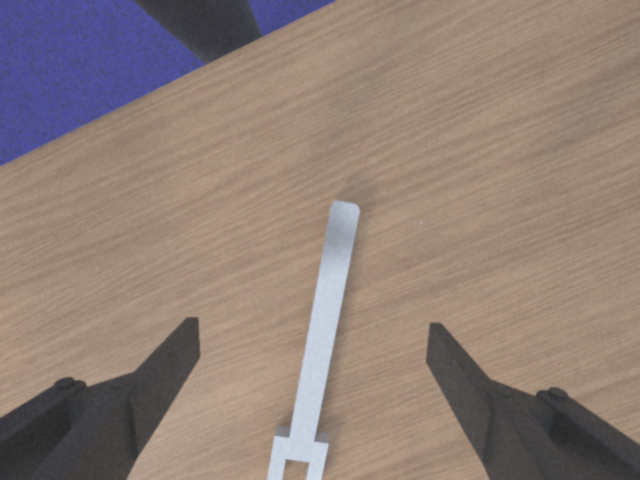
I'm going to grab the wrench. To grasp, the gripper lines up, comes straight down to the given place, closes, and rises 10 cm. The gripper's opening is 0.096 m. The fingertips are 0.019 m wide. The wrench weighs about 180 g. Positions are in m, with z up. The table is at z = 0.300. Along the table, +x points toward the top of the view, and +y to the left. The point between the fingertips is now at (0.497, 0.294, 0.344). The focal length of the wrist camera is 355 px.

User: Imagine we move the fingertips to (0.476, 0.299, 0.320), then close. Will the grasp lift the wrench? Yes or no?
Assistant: No

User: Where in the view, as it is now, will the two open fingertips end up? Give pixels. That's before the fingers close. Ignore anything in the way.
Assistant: (208, 353) and (400, 357)

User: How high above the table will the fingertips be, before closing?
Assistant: 0.020 m

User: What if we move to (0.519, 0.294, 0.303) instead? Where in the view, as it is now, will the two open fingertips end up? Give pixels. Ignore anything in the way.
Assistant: (222, 260) and (406, 265)

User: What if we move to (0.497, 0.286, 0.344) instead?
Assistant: (217, 337) and (445, 342)

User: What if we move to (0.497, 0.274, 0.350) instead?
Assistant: (243, 344) and (480, 349)

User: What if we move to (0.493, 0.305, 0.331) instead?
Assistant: (185, 332) and (394, 337)
